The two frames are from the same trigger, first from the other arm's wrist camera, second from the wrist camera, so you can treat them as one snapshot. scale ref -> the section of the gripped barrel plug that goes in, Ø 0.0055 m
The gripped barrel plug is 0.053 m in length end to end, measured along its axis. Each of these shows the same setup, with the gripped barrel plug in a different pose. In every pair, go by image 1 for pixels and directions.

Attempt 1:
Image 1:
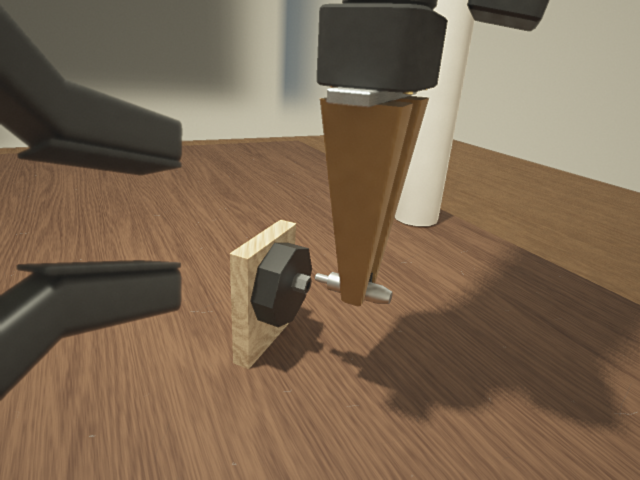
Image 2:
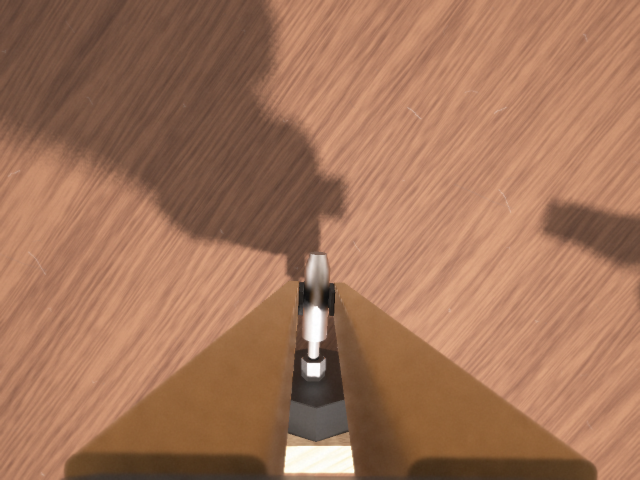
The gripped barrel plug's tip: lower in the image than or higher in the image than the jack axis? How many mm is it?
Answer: Higher, 7.3 mm

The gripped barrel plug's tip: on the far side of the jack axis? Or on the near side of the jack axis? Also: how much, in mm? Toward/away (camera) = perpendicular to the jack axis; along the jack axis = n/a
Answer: Near side, 4.5 mm

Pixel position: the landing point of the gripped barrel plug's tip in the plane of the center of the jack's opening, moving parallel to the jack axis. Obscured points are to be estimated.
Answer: (309, 274)

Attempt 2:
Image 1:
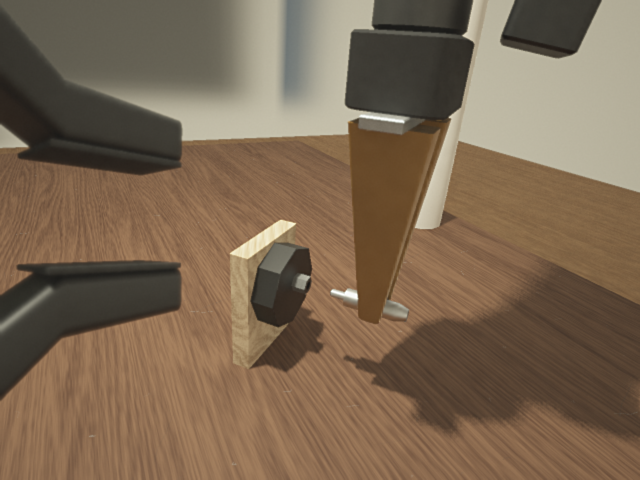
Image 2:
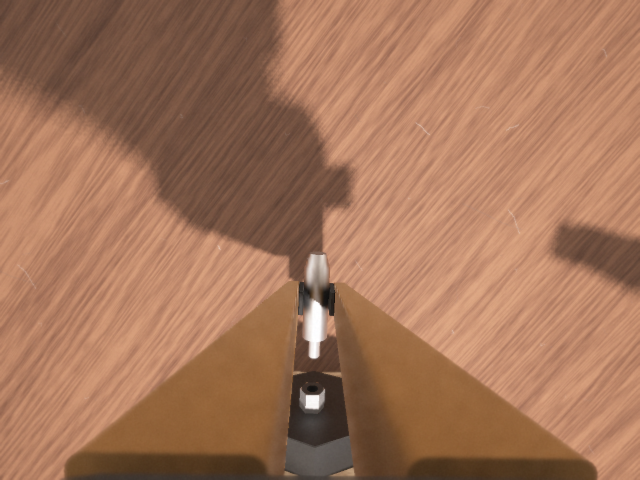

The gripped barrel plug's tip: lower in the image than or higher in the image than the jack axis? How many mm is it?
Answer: 0.0 mm

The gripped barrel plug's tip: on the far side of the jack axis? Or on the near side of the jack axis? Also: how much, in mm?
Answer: 0.0 mm

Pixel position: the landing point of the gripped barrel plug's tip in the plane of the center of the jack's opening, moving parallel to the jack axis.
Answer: (308, 285)

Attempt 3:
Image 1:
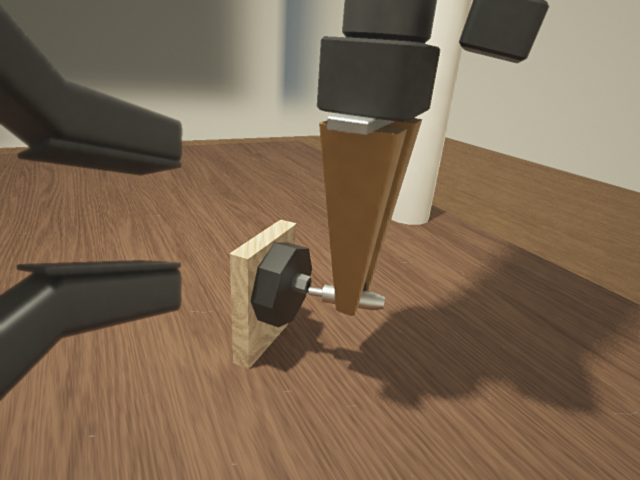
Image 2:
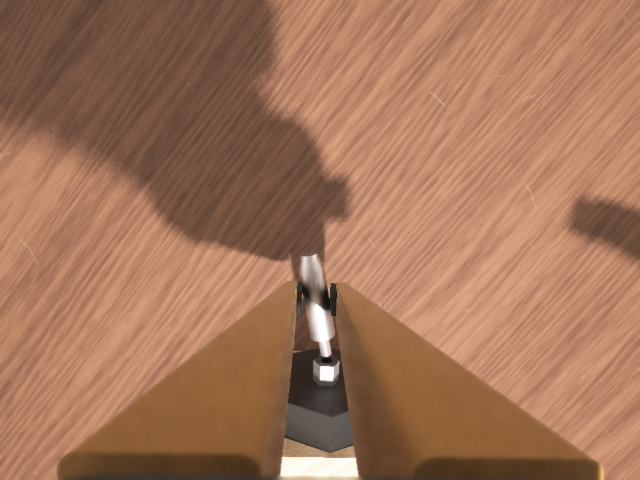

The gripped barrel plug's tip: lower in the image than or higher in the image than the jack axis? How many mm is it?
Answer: Lower, 3.5 mm

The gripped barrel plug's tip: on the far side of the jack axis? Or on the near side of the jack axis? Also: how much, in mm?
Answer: Far side, 2.4 mm

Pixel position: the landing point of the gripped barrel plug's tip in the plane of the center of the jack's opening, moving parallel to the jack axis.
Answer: (307, 290)

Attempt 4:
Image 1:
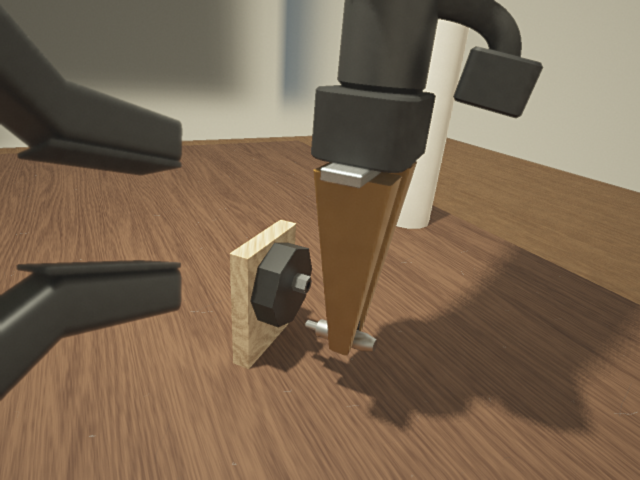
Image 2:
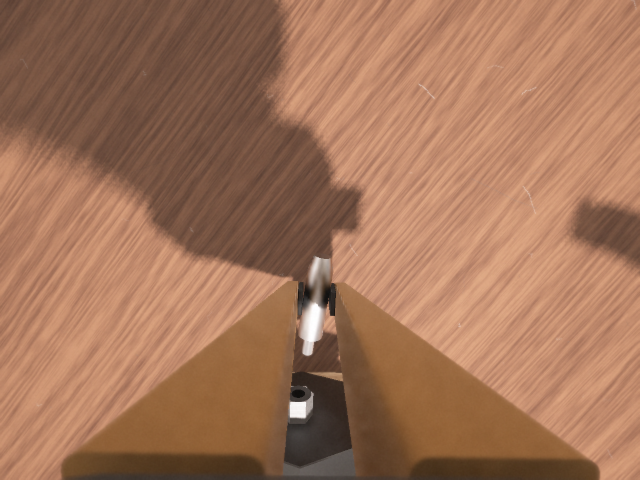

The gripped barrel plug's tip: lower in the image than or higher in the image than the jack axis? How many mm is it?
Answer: Lower, 25.7 mm

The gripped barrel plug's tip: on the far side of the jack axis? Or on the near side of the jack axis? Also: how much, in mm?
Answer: Far side, 14.8 mm

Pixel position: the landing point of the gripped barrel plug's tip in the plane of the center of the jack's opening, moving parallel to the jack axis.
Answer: (303, 322)

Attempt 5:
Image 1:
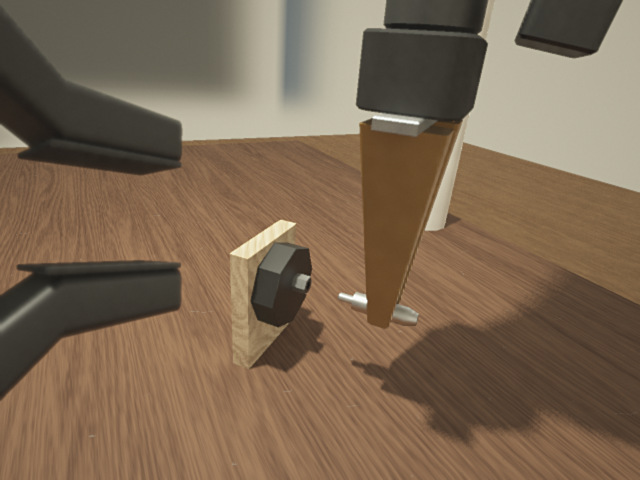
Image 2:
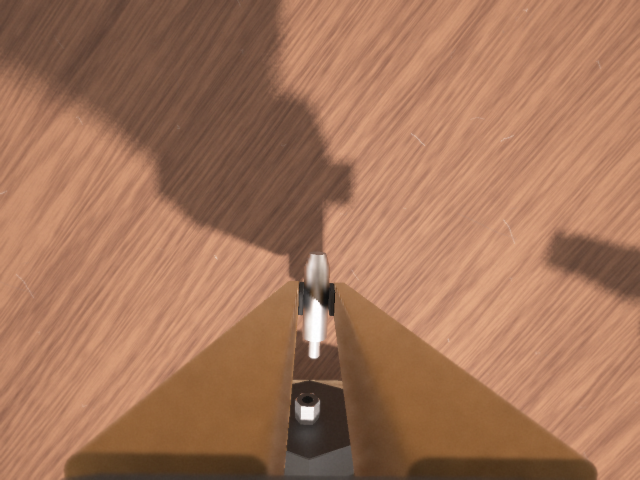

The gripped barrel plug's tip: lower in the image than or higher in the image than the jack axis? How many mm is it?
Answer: Lower, 0.9 mm

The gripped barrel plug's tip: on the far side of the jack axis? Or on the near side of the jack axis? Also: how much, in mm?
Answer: Near side, 2.2 mm

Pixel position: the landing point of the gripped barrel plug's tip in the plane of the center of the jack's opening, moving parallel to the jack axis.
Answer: (306, 286)

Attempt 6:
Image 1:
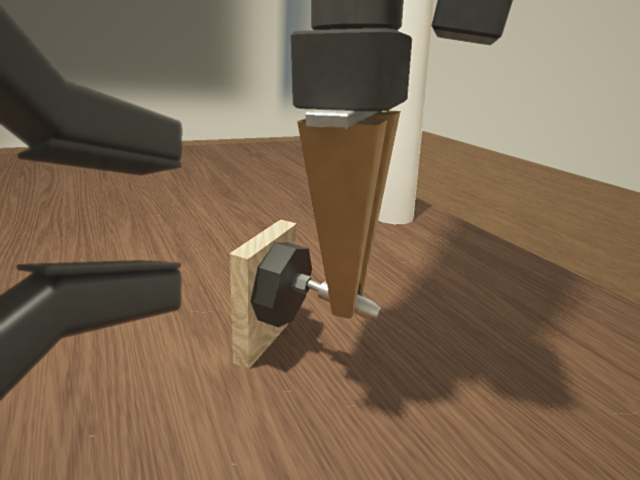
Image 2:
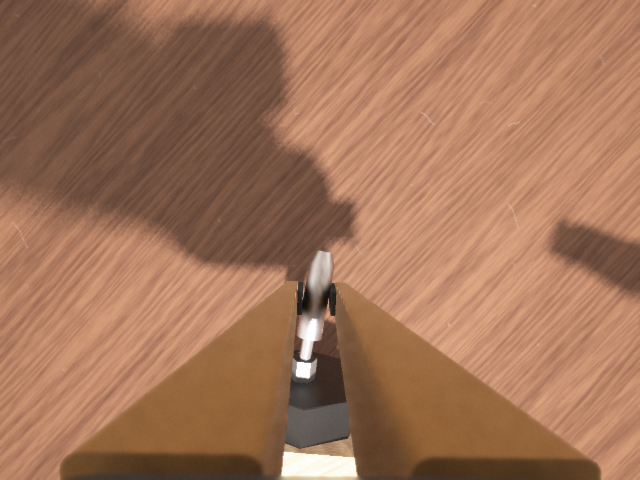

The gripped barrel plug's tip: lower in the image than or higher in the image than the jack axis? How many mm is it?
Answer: Higher, 1.5 mm

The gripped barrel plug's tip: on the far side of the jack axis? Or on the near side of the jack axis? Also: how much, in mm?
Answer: Near side, 1.2 mm

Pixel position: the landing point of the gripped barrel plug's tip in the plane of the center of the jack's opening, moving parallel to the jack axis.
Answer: (308, 283)
